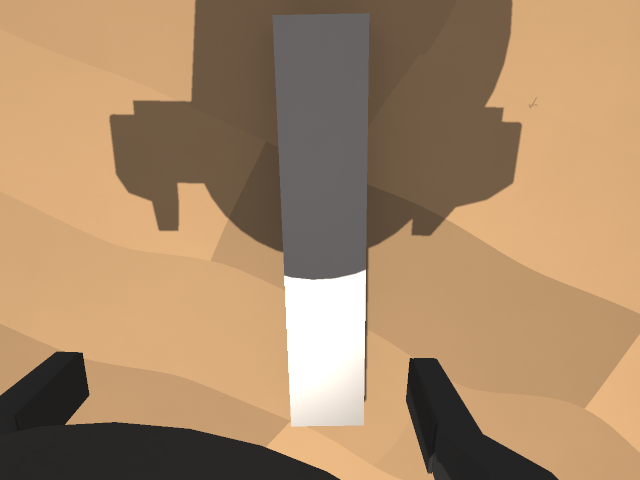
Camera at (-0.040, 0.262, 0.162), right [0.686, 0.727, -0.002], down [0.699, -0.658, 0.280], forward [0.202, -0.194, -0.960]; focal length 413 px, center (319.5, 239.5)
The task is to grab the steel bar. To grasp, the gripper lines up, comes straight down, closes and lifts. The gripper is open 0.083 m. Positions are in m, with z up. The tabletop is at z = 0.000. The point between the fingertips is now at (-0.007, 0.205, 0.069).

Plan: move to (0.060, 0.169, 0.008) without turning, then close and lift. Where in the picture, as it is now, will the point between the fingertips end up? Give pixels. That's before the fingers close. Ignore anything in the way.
(322, 436)

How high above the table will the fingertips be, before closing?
0.008 m

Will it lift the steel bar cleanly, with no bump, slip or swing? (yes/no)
no
